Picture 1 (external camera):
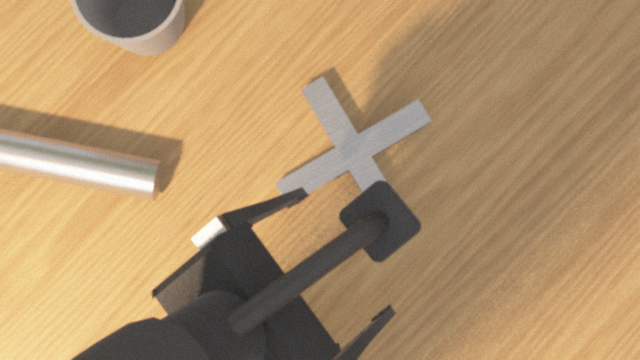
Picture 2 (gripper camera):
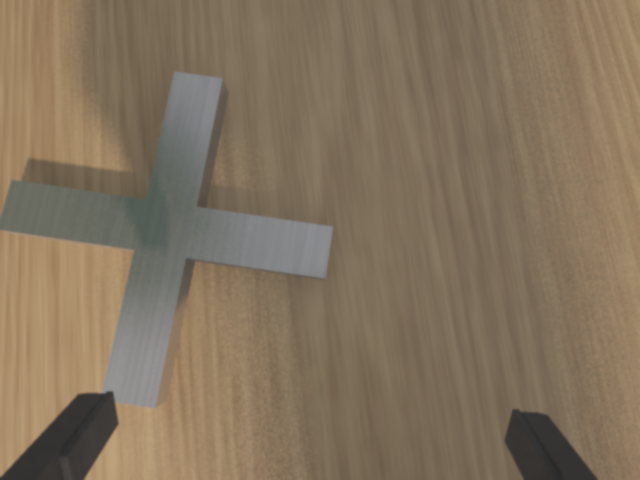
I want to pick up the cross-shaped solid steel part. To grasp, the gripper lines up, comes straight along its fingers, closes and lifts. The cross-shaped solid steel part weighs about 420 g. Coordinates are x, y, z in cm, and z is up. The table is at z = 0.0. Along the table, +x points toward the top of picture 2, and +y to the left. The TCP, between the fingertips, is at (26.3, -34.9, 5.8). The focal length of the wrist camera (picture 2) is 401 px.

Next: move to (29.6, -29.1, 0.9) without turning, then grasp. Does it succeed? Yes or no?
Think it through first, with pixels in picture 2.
Open fingertips: (31, 281) and (283, 292)
Their height above the table: 0.9 cm
Way in: clear.
The fingers overlap it by 0.6 cm from their tips.
Width at the pads: 2.0 cm
Once gripped, the pads press on it about 5° from head-on.
Weight: about 420 g
Center of mass: (170, 231)
The pads can hold that.
Answer: Yes

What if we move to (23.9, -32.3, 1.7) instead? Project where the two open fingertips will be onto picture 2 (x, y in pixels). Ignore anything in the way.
(92, 452) and (377, 464)

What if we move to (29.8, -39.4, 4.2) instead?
(302, 269) and (621, 284)

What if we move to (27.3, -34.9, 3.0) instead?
(160, 353) and (461, 366)

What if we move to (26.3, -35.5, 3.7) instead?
(170, 389) and (493, 404)

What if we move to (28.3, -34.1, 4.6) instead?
(114, 319) and (454, 334)
